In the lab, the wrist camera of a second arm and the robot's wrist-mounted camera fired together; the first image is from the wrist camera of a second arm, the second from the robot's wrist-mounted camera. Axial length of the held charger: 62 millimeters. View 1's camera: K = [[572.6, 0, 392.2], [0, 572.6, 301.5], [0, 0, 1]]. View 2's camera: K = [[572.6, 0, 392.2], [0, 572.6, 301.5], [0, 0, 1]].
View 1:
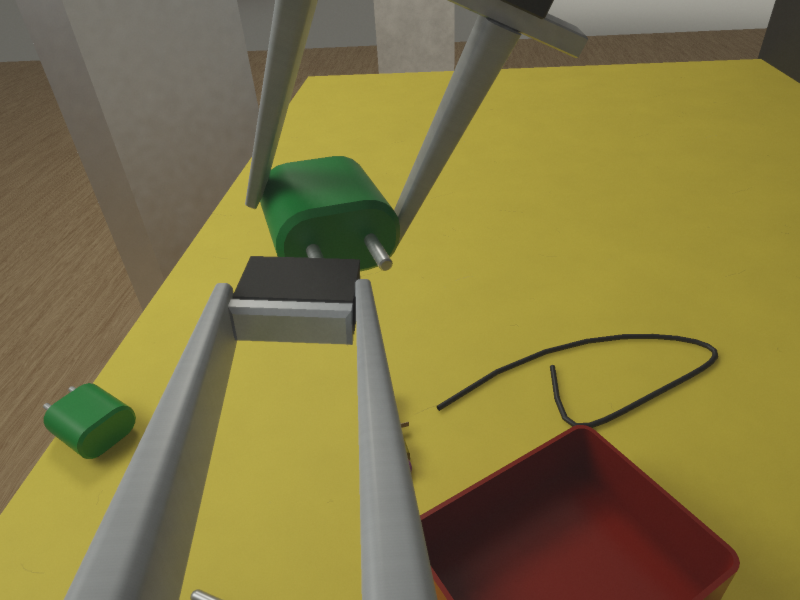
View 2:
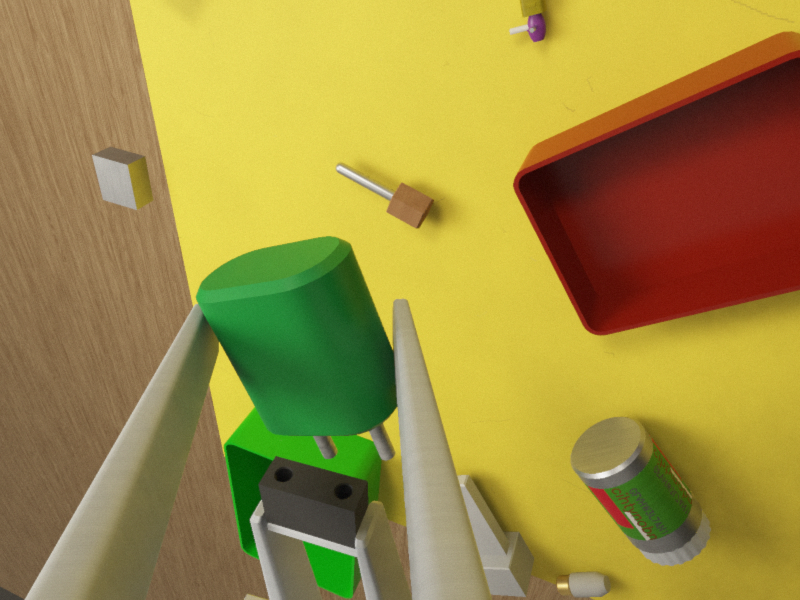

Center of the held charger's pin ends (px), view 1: [355, 271]
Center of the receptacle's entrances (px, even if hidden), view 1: [306, 274]
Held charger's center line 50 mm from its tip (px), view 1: [320, 203]
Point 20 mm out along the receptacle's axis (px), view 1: [317, 237]
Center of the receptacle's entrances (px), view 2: [313, 482]
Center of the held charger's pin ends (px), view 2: [359, 455]
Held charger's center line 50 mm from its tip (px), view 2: [289, 306]
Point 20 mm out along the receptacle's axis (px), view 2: [307, 436]
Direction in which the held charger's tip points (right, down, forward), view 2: [0.32, 0.85, 0.42]
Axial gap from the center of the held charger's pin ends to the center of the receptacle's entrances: 10.3 mm
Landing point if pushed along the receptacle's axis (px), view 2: [360, 478]
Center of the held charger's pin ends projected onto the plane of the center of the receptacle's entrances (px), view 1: [352, 291]

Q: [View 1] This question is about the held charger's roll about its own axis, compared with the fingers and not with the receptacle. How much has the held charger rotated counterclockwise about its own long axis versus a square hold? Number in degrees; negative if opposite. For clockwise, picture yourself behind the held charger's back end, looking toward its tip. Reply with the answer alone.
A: -24

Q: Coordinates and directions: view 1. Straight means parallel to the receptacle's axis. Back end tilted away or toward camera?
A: away

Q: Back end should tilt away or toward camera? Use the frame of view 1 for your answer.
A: toward

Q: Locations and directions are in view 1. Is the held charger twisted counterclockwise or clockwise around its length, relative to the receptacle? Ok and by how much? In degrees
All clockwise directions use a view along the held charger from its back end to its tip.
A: Clockwise, 2°

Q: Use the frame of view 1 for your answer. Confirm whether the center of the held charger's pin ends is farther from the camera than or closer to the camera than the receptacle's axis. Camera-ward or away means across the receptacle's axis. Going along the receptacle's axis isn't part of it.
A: Farther

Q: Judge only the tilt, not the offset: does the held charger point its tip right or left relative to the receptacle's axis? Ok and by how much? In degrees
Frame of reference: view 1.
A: Right, 19°

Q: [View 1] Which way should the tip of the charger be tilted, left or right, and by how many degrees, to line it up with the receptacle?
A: Left, 19 degrees

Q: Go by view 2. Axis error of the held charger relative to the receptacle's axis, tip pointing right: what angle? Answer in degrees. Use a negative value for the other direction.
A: +17

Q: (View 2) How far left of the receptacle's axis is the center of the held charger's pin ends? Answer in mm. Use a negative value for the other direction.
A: -13.7

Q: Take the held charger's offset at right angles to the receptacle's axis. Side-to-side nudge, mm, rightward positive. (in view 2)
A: -13.7 mm
